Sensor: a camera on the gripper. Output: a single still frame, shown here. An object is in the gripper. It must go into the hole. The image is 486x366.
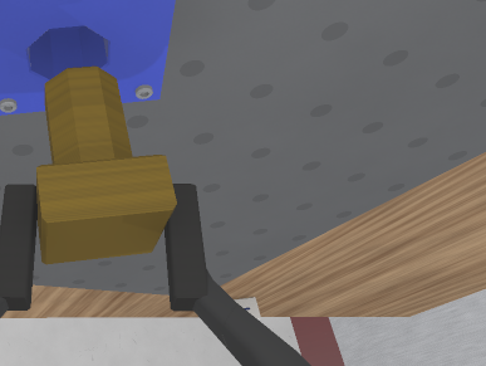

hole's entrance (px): [68, 57]
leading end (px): [79, 87]
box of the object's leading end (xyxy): [47, 66, 112, 106]
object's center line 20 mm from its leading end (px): [90, 152]
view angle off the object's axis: 54 degrees
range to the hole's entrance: 15.6 cm

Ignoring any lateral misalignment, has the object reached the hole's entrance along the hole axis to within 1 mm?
no
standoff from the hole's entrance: 11.2 mm
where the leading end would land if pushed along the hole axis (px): [75, 55]

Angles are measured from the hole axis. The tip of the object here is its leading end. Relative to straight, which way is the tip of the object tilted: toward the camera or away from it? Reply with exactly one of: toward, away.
toward

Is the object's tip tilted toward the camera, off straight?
Yes.

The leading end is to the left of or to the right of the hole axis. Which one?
right

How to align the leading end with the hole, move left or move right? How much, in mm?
1.8 mm left
